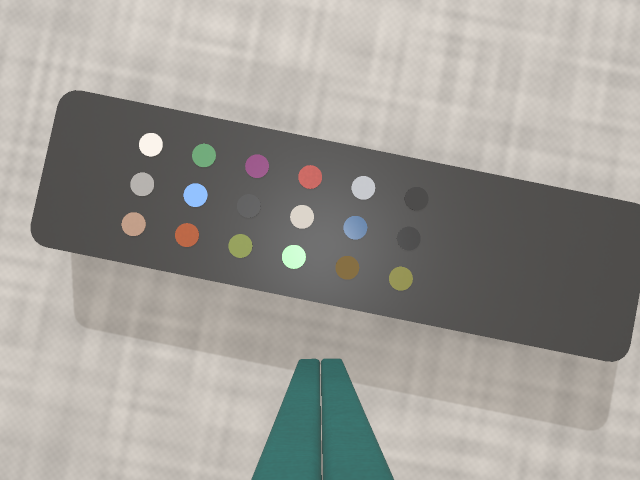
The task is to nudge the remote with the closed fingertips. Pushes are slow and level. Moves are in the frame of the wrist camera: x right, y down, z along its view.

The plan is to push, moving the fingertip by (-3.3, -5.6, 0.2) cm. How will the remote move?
It slides, and turns clockwise by about 20° (seen from above).
